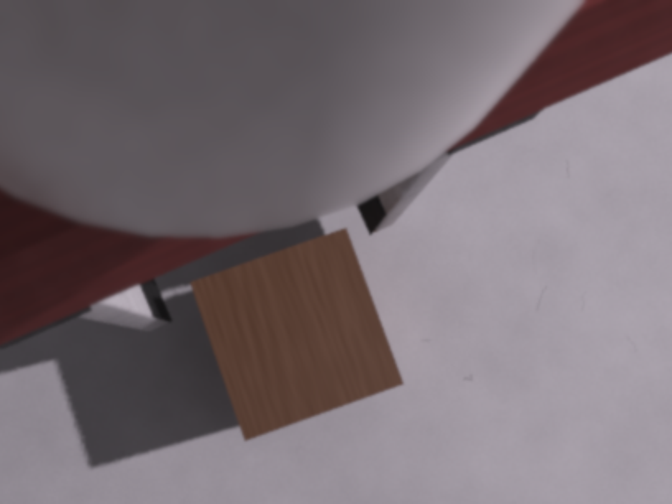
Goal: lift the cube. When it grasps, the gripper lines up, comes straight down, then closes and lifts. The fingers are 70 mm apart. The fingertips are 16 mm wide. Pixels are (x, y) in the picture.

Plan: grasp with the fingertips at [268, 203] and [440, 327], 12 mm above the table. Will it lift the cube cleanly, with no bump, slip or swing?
No.
